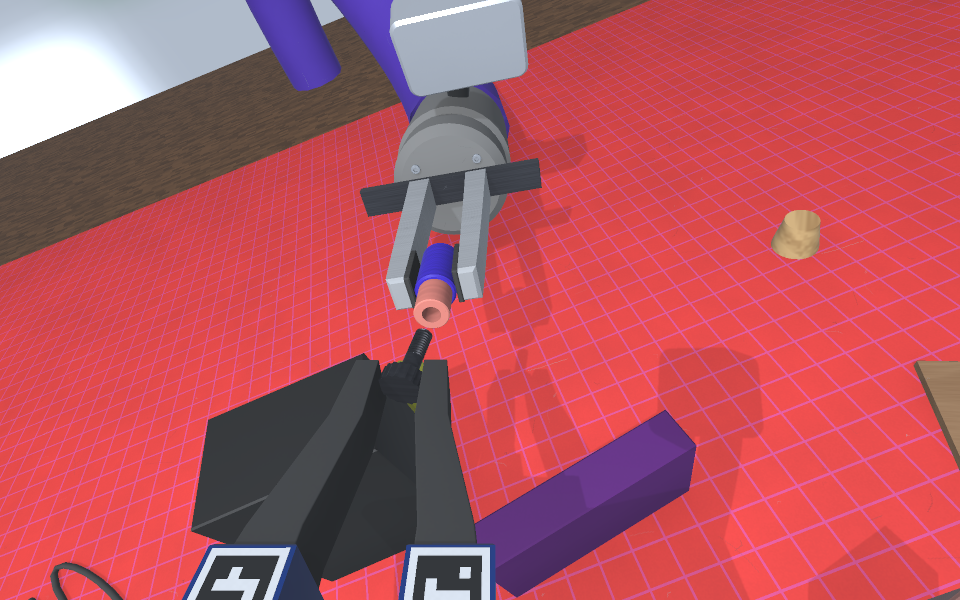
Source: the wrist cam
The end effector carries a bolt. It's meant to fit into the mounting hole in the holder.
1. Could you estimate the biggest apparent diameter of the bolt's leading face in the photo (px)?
17 px

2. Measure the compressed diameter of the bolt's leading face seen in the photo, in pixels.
11 px

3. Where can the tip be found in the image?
(424, 333)

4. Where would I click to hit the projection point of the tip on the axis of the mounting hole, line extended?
(428, 331)

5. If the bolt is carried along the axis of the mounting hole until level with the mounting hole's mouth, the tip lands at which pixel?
(427, 316)

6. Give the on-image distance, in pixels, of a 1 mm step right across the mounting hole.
2.9

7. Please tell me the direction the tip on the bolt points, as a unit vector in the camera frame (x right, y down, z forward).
[0.21, -0.69, 0.70]

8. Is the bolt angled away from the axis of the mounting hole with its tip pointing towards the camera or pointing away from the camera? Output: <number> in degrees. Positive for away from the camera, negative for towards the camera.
-12

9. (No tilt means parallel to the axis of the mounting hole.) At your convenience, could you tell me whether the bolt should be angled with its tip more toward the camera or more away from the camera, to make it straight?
Away

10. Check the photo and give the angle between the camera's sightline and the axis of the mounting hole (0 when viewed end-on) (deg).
37°

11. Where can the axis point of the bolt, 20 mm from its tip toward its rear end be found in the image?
(403, 382)

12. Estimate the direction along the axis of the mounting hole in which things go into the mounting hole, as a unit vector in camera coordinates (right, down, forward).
[0.01, -0.57, 0.82]

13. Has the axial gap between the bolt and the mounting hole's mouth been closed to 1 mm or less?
no

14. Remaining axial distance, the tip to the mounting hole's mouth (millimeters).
9.4 mm

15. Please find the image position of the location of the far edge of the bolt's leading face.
(423, 339)

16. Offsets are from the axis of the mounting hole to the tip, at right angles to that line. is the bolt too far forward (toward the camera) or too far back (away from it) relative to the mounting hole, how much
too far back, 1.2 mm

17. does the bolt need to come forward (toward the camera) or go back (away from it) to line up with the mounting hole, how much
forward, 1.2 mm

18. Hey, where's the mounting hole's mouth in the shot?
(431, 314)

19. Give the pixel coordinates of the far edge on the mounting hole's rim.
(430, 322)

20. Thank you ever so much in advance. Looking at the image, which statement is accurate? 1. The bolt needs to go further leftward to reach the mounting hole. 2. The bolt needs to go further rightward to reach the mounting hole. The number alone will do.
2

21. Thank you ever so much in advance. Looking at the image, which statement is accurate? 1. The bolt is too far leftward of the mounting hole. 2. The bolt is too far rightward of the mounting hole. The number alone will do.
1
